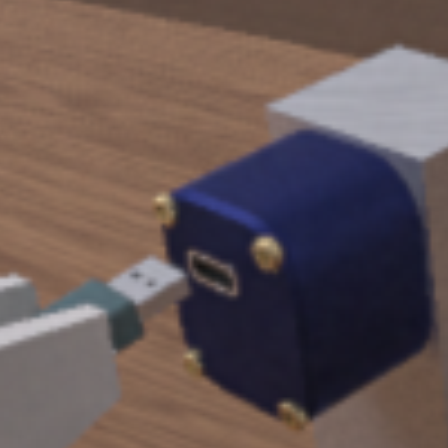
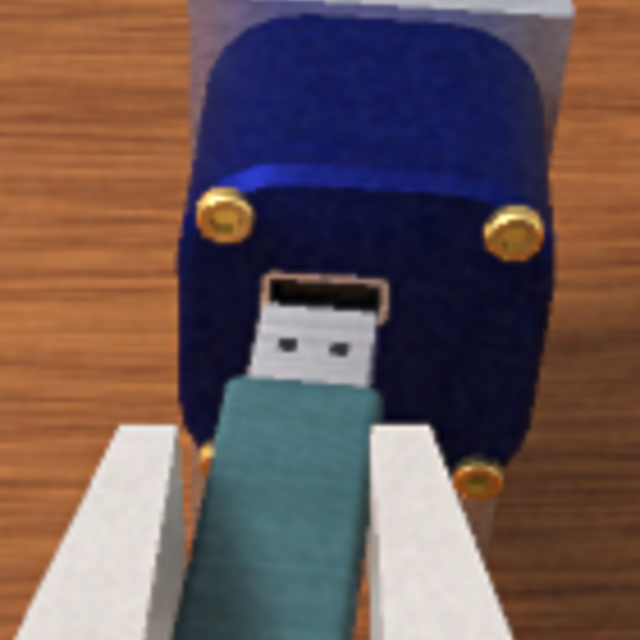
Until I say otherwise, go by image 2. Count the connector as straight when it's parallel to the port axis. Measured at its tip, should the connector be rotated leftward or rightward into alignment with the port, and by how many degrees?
Leftward, 4°

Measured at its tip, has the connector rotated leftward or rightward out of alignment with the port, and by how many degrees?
Rightward, 4°

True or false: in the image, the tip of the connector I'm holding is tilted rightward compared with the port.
True

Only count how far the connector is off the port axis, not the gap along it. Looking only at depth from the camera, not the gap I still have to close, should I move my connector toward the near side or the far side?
Toward the far side.

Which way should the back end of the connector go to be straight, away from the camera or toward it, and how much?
Toward the camera, 7 degrees.
